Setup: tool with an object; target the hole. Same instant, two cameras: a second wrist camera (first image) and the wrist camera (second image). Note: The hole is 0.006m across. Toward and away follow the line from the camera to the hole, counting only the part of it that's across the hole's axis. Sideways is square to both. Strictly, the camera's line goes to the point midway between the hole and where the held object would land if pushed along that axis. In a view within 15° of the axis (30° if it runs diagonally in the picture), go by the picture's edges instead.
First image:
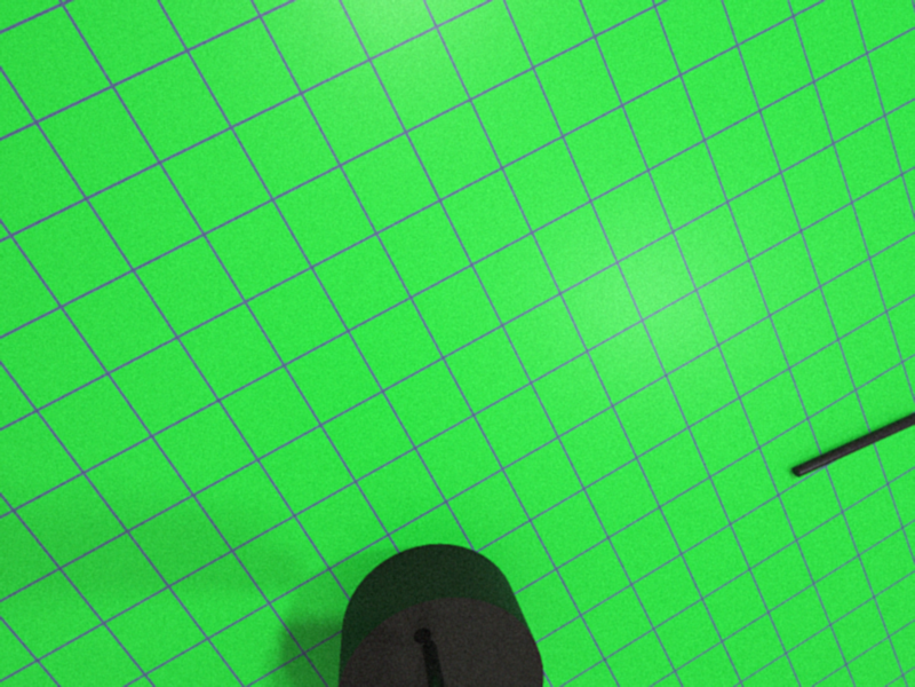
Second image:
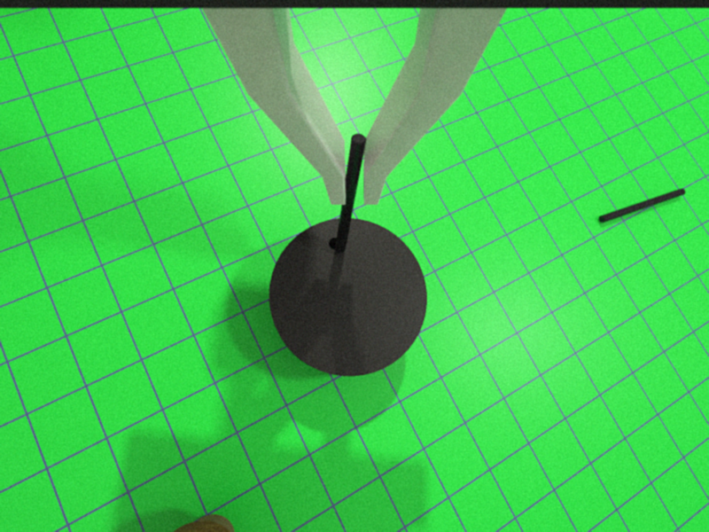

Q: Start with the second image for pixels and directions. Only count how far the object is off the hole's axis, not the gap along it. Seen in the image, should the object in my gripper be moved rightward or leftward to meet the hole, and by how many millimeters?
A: Leftward, 3.2 mm

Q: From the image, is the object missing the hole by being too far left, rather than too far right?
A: No

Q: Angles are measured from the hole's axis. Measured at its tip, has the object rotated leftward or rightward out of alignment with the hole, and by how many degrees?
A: Rightward, 7.0°

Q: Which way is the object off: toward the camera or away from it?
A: Toward the camera, 2.2 mm.

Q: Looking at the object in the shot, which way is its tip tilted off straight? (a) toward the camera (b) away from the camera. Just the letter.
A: a

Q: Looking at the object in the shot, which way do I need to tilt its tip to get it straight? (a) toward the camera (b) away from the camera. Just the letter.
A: b
